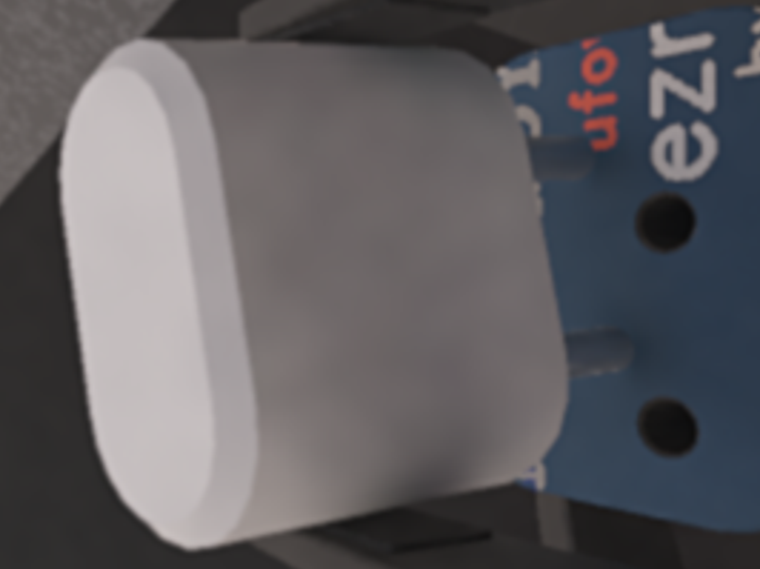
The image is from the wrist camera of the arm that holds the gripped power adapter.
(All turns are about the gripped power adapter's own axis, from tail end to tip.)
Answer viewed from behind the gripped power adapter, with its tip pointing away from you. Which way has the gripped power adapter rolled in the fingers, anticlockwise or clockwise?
Anticlockwise
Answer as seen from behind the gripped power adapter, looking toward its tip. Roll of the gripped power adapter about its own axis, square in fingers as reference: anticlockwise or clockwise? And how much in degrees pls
Anticlockwise, 9 degrees
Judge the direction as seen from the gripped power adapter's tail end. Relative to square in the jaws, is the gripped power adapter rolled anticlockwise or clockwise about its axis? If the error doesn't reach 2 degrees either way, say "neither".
Anticlockwise
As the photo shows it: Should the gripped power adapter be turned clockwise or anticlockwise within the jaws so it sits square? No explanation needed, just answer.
Clockwise
